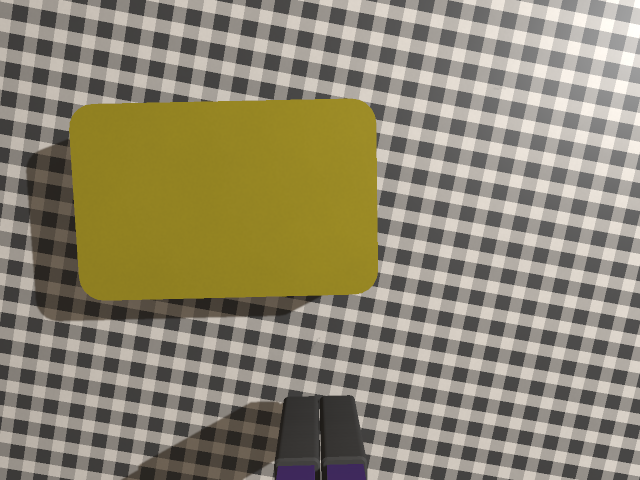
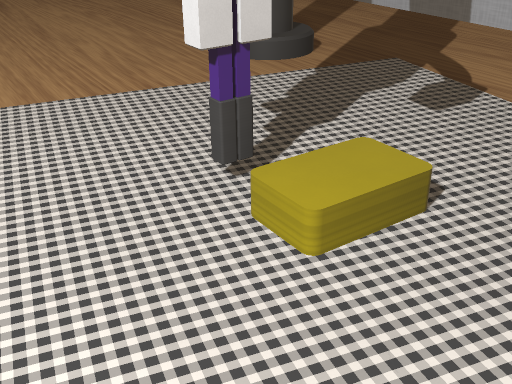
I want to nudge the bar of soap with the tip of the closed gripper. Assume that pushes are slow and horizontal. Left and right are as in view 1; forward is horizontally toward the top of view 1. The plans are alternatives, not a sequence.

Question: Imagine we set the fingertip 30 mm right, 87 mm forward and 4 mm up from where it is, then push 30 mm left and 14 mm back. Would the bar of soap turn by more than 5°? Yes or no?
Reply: No

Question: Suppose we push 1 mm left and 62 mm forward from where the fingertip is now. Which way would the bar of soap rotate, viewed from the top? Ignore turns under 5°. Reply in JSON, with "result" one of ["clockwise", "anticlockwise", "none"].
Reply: {"result": "anticlockwise"}

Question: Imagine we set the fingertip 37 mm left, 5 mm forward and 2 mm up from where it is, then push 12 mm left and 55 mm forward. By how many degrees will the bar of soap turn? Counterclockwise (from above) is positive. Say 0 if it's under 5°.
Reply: -30

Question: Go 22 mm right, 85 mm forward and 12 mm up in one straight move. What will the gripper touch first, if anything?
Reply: The bar of soap

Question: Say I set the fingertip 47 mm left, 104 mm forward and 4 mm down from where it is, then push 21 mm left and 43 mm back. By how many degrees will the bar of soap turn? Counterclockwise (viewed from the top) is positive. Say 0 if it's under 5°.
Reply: 32

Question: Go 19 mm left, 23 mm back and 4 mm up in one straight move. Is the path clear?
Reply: Yes

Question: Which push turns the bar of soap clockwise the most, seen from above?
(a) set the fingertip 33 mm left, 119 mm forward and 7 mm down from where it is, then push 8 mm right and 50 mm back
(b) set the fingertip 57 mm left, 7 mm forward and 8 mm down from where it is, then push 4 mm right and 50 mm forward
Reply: (b)

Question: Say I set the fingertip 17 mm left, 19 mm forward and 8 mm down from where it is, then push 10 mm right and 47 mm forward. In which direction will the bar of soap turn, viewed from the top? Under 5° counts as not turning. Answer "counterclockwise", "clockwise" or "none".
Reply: counterclockwise

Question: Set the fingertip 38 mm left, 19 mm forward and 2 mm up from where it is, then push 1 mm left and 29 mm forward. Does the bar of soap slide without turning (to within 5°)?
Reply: No.

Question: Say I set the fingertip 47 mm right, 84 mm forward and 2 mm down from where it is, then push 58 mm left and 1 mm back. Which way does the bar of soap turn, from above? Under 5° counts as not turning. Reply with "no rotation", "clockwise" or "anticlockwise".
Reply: anticlockwise
